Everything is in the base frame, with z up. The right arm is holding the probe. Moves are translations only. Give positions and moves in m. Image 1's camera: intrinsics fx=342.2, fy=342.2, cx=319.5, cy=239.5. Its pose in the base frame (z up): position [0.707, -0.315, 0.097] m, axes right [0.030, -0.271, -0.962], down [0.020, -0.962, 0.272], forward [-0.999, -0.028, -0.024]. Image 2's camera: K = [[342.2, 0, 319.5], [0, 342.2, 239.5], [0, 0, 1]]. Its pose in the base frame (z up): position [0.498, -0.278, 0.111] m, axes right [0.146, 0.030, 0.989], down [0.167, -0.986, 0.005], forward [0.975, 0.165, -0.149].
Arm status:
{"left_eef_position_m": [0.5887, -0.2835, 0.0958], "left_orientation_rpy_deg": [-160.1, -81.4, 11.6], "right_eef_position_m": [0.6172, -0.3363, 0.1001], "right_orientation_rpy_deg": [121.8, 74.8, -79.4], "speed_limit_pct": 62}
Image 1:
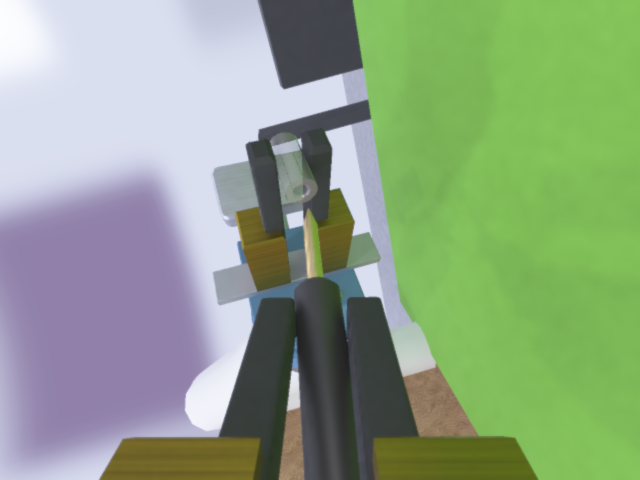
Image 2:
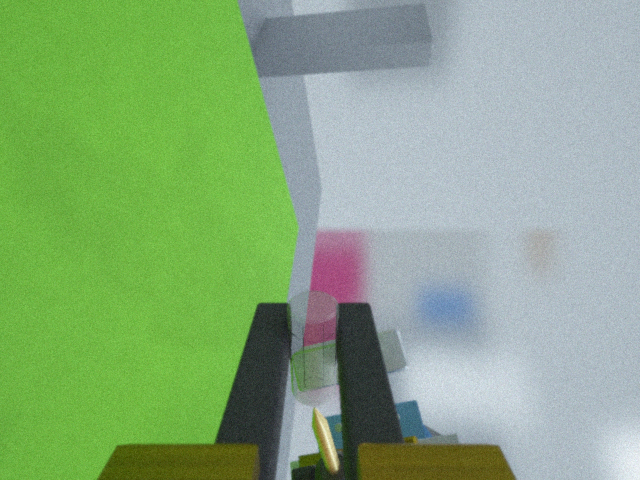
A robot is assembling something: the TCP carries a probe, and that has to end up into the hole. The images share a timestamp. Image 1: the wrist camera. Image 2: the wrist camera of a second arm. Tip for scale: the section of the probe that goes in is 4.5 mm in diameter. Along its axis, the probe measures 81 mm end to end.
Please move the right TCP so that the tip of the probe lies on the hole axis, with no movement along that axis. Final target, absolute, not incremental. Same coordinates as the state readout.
[0.6171, -0.3364, 0.1001]
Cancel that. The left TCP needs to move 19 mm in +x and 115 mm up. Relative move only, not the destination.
[0.0190, 0.0000, 0.1150]
